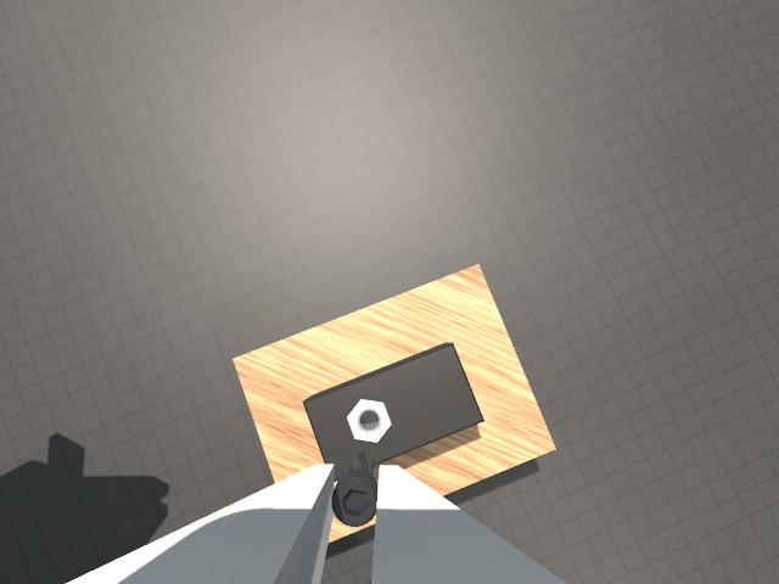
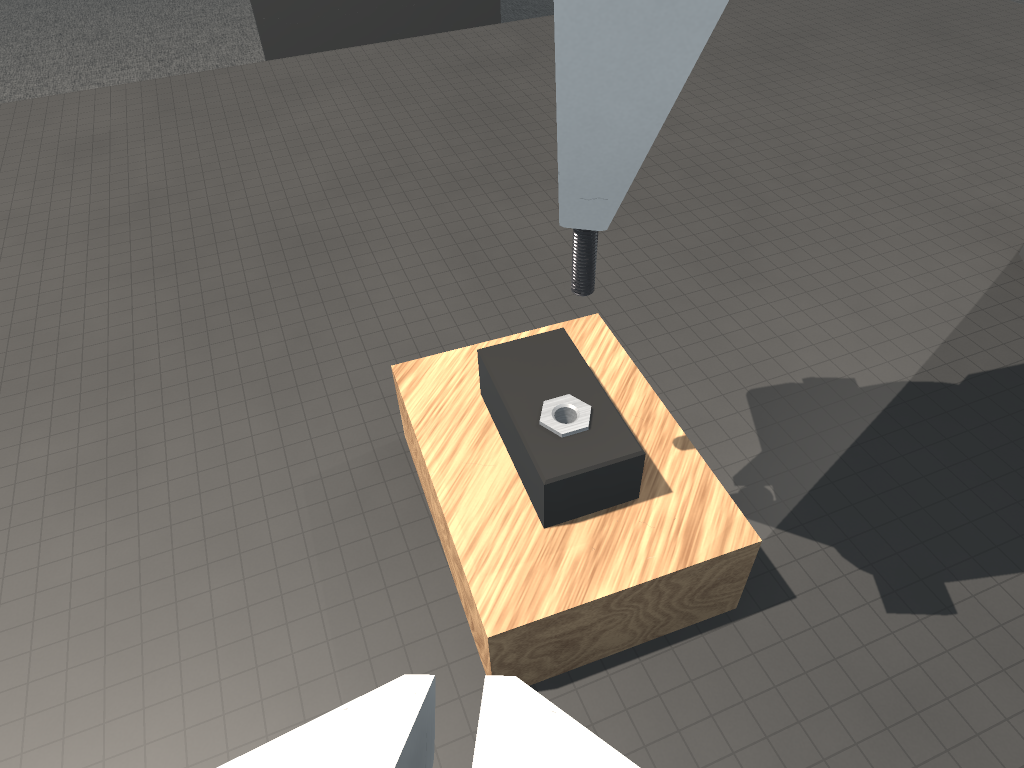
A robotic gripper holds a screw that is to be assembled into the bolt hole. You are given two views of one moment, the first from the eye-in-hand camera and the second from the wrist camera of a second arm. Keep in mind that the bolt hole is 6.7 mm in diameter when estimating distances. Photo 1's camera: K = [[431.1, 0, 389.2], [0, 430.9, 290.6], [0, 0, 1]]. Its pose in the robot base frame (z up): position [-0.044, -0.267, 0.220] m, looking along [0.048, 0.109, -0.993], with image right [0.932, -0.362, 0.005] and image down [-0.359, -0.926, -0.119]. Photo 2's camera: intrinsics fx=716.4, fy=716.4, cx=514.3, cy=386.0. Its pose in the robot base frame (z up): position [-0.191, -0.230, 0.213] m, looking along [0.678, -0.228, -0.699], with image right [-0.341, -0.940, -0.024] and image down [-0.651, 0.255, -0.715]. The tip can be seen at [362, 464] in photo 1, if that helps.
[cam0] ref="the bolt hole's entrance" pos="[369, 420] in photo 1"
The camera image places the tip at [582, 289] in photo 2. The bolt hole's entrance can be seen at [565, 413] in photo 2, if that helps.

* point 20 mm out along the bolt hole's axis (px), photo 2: [567, 362]
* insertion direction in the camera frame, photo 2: [0.02, 0.72, 0.70]
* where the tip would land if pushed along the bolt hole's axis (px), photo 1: [369, 429]
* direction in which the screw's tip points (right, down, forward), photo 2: [0.02, 0.72, 0.70]
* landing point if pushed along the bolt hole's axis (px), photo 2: [576, 413]
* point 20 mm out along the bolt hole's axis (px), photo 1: [366, 432]
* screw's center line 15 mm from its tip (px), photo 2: [585, 237]
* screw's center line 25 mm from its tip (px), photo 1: [355, 500]
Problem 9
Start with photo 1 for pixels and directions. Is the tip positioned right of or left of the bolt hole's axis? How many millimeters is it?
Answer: 0 mm
